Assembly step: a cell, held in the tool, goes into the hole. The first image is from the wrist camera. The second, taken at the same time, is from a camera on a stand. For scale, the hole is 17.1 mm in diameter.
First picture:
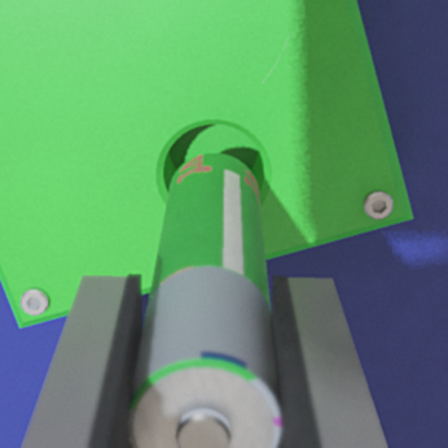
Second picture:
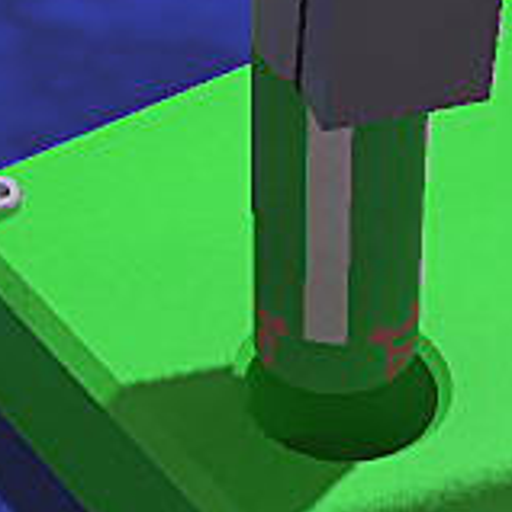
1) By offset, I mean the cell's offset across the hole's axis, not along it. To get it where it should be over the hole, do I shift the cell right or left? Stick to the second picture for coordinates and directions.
right
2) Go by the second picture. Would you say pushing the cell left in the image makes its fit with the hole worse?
Yes
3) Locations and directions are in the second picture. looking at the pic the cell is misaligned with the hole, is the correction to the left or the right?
to the right
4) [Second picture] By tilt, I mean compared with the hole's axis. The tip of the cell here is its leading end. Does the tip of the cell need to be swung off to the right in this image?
No.
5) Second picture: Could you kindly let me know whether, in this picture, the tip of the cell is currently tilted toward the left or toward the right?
The tip is tilted toward the right.
